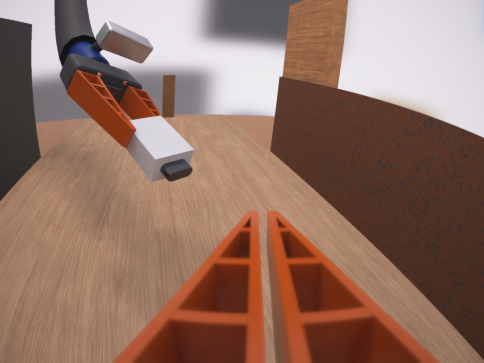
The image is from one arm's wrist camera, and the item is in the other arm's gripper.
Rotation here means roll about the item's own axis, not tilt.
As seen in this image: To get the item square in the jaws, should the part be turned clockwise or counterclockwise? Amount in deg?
clockwise, 21°
